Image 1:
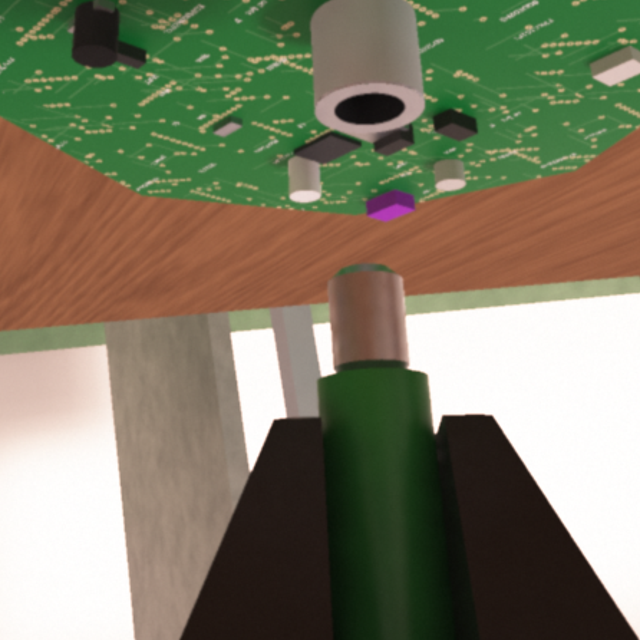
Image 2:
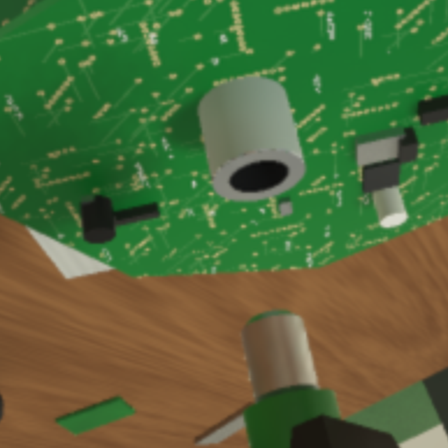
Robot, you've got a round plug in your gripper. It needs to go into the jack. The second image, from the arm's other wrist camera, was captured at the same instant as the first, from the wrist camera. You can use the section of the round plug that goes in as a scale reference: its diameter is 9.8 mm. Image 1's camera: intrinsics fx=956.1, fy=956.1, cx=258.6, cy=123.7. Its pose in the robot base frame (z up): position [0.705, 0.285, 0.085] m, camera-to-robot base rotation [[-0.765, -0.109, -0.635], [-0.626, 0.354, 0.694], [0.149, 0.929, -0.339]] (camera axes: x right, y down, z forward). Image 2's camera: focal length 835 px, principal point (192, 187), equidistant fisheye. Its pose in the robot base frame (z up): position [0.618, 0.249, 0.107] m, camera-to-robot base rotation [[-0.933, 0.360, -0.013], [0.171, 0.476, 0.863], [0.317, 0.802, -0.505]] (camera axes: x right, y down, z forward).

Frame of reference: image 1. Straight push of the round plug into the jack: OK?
Not yet. Shift the round plug 2.4 mm right and 2.2 mm to the far side. Then push it straight in.
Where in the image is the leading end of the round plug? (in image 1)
(363, 271)
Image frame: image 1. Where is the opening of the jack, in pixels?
(369, 109)
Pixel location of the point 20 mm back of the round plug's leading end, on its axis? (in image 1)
(376, 428)
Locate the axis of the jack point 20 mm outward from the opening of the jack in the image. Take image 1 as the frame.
(379, 240)
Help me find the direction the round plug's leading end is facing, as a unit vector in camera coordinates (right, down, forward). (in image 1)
[-0.03, -0.90, 0.43]
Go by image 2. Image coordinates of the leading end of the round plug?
(269, 318)
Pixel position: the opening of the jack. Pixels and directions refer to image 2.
(259, 176)
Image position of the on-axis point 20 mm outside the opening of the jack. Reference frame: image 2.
(283, 285)
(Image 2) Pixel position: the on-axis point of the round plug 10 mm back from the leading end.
(283, 379)
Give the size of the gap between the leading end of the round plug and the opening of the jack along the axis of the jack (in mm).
24.9 mm
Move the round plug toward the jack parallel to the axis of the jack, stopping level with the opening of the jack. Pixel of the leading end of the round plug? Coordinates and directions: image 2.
(240, 181)
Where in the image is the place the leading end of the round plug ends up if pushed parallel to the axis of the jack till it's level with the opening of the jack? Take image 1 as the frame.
(352, 103)
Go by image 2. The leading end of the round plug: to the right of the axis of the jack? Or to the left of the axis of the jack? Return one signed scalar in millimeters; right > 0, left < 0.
-3.2
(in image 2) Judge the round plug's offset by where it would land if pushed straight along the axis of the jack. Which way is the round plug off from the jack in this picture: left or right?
left
